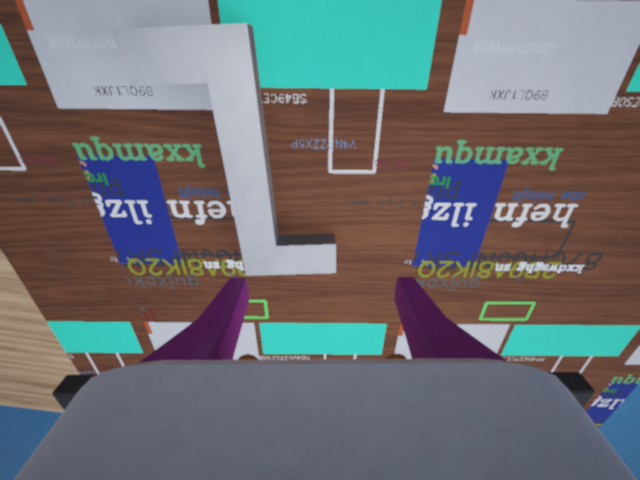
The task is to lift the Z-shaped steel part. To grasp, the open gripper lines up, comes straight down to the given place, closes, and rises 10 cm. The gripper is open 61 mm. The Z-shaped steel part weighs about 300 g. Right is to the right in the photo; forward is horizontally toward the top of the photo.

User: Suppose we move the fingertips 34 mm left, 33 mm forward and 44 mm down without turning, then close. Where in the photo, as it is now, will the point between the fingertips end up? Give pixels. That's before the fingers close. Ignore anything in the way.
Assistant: (250, 176)

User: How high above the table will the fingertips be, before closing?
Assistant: 5 mm

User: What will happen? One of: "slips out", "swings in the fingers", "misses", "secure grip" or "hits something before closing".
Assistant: secure grip

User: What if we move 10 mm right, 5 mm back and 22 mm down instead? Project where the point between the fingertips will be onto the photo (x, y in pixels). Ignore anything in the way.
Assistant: (341, 266)

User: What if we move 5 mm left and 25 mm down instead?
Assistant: (310, 255)
